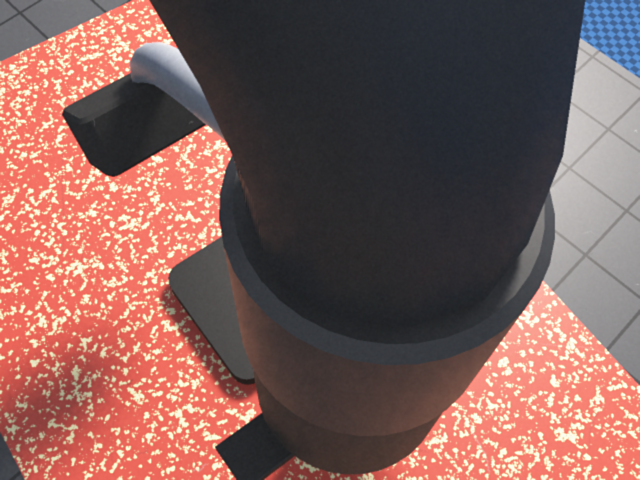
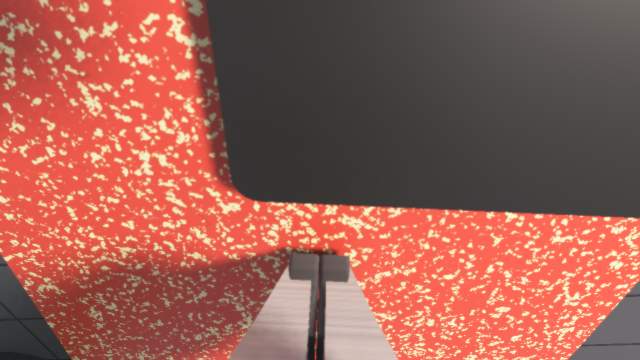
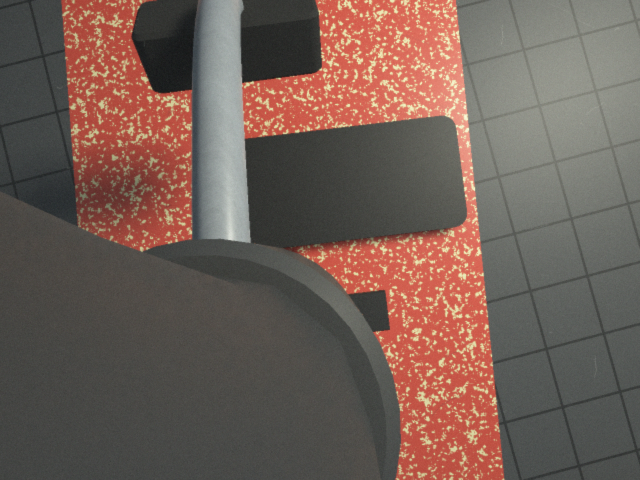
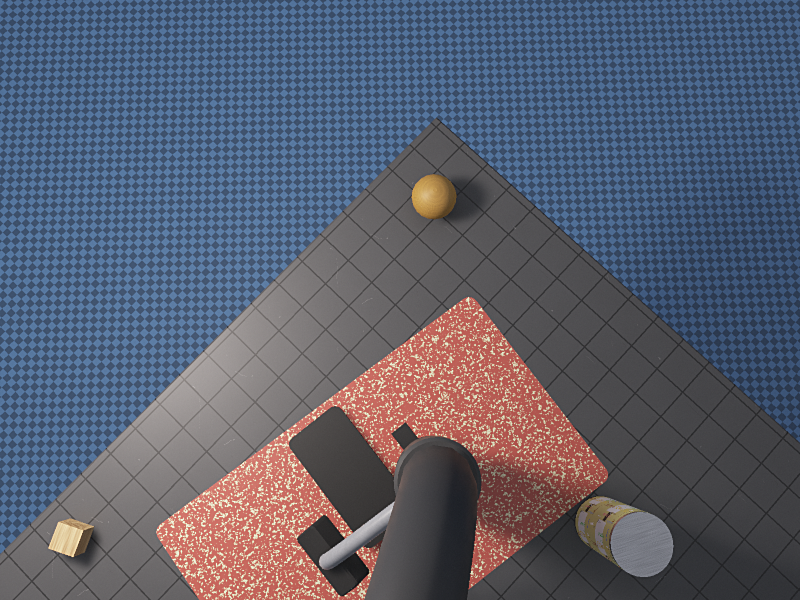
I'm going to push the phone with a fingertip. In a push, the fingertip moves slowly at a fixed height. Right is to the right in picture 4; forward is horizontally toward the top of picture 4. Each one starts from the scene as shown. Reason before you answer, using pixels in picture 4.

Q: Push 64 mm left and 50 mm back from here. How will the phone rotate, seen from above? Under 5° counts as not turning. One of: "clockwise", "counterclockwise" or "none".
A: Center of mass: (351, 475)
Path: (429, 466) to (367, 517)
Looking along the push, its line passes 43 mm left of the center of mass.
Pushing on the left turns it clockwise.
Answer: clockwise

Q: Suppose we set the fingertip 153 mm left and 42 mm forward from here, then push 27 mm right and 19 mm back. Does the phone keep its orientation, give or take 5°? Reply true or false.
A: Center of mass: (351, 475)
Path: (283, 425) to (309, 444)
The line of the push goes through the center of mass.
That leaves almost no lever to turn it.
Answer: true

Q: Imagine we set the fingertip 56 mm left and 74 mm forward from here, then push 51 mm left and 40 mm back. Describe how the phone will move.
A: Center of mass: (351, 475)
Path: (375, 394) to (326, 433)
Looking along the push, its line passes 50 mm right of the center of mass.
Pushing on the right turns it counterclockwise.
Answer: It slides, and turns counterclockwise by about 25° (seen from above).

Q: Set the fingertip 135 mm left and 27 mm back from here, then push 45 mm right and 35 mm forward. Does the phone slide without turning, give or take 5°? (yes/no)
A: Center of mass: (351, 475)
Path: (298, 493) to (342, 458)
Looking along the push, its line passes 20 mm left of the center of mass.
Pushing on the left turns it clockwise.
Answer: no
